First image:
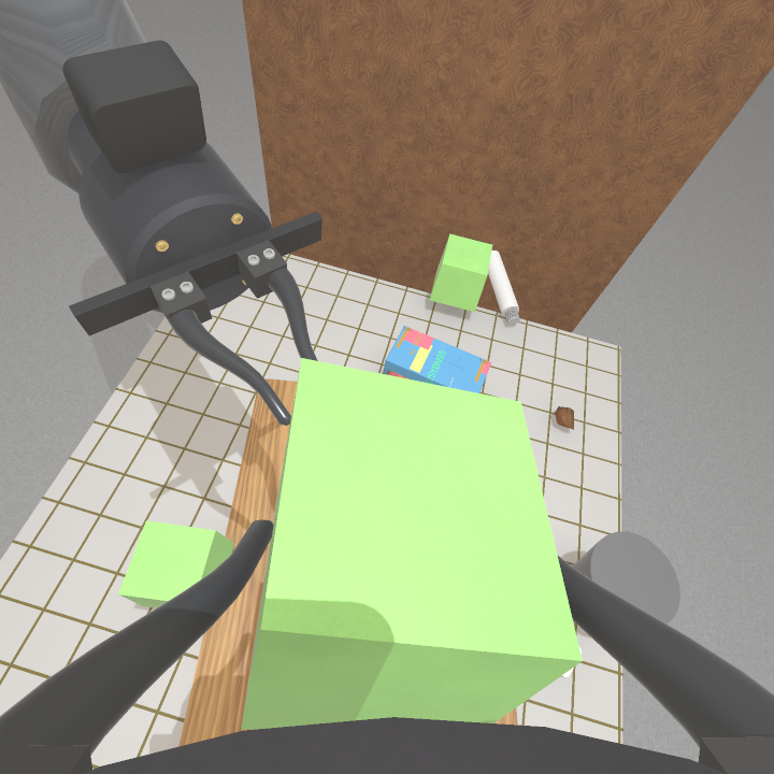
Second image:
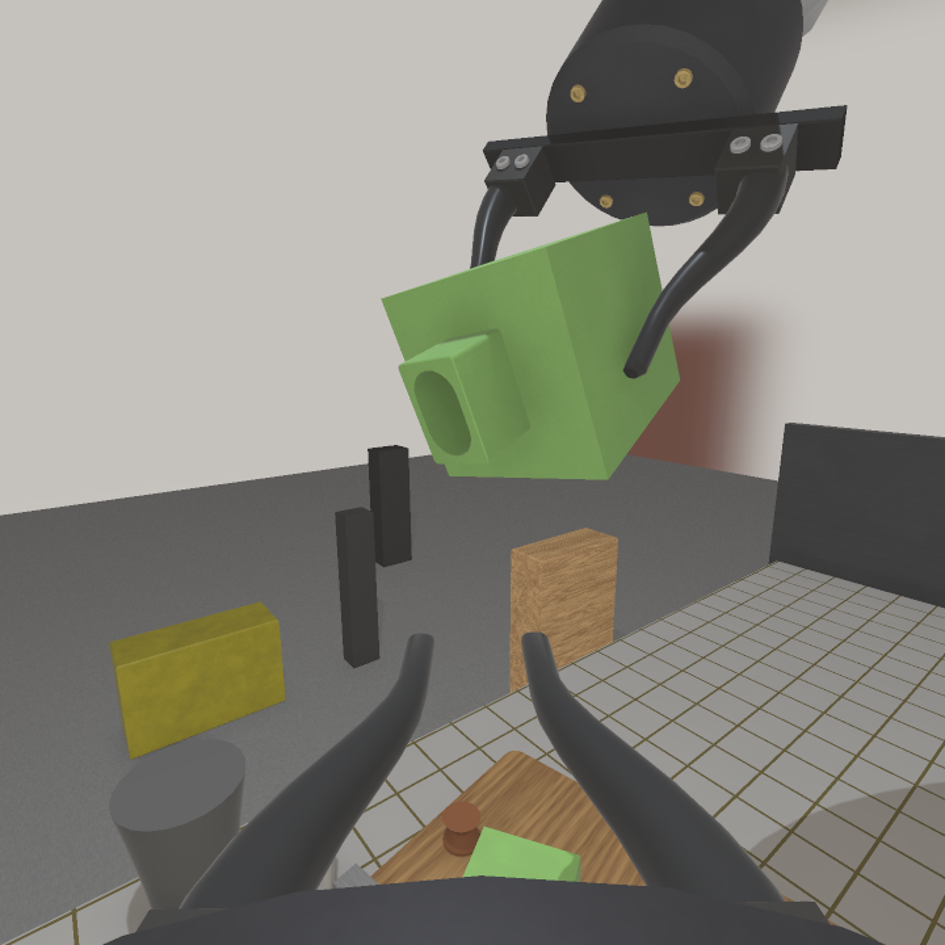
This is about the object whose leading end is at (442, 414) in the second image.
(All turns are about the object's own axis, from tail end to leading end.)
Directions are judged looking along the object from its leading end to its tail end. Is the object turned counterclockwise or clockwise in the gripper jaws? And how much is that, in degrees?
counterclockwise, 15°

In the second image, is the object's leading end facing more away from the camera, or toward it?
toward
